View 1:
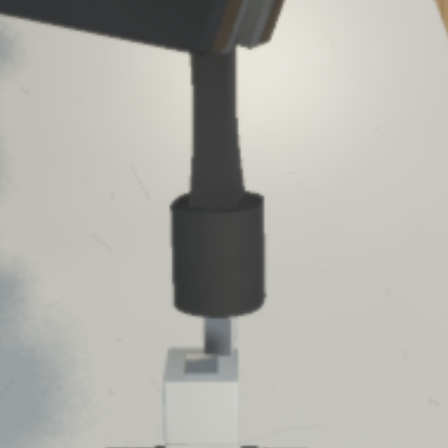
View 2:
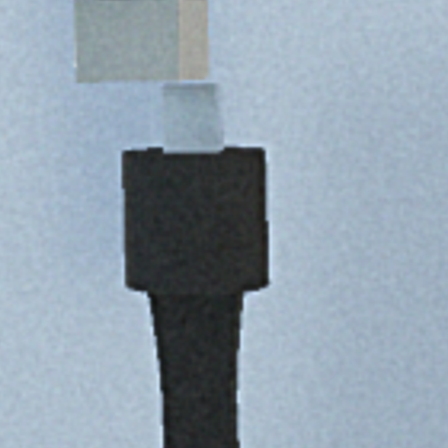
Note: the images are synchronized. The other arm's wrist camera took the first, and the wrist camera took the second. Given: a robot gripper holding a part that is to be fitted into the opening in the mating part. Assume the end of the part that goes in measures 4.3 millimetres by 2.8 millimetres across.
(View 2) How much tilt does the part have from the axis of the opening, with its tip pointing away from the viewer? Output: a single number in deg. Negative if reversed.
0

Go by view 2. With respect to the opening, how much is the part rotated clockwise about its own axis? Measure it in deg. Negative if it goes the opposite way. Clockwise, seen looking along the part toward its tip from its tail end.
9

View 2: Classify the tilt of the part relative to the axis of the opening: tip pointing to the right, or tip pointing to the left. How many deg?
0°

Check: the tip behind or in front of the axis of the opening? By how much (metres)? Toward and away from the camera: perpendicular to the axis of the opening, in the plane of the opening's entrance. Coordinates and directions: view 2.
Behind, 0.0007 m

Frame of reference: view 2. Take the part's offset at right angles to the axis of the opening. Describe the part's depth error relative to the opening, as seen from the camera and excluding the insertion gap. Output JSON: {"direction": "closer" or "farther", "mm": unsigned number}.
{"direction": "farther", "mm": 0.7}
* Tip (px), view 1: (221, 347)
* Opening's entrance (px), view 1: (201, 363)
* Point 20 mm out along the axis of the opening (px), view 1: (195, 167)
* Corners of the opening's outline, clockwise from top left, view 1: (186, 354), (218, 354), (217, 373), (183, 373)
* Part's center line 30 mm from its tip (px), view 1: (214, 59)
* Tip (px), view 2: (191, 84)
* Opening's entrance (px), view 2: (143, 80)
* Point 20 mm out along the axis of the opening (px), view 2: (149, 338)
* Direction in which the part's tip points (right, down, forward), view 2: [-0.02, -1.00, 0.03]
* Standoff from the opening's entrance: 0.0004 m
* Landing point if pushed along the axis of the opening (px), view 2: (191, 79)
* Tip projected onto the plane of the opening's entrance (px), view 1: (221, 351)

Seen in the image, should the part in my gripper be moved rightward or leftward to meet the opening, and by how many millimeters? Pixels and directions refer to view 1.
Leftward, 2.1 mm
